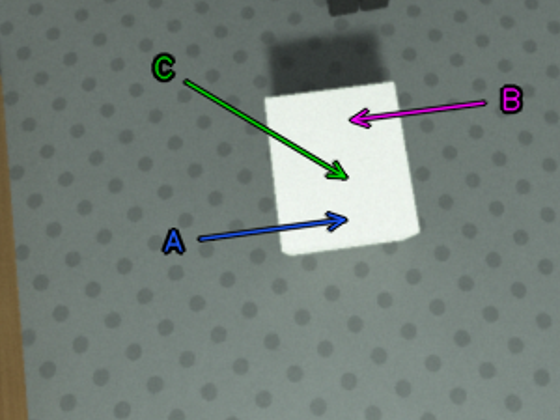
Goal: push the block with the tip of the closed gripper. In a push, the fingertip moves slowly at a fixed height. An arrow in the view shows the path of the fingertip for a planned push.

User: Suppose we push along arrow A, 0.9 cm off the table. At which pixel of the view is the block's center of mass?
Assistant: [338, 173]

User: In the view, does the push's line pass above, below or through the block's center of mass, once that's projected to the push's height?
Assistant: Below it

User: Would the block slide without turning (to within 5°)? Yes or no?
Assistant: No
